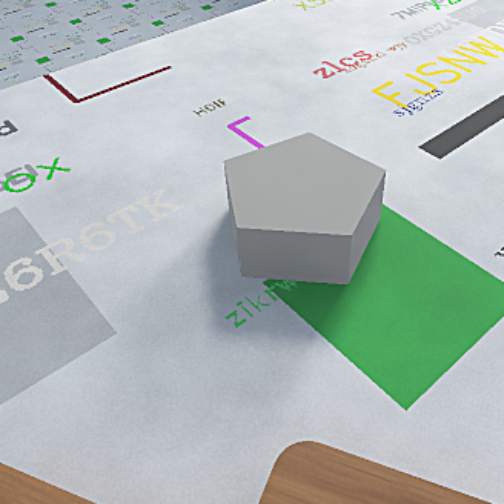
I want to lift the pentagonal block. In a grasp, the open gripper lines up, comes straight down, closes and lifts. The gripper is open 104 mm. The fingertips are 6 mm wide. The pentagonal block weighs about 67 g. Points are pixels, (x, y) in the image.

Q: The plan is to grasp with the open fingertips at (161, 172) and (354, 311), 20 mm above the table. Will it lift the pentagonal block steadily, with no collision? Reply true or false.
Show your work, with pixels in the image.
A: Way in: clear.
The fingers overlap it by 6 mm from their tips.
They meet a corner or a slope.
That's too steep for friction to hold.
Answer: false
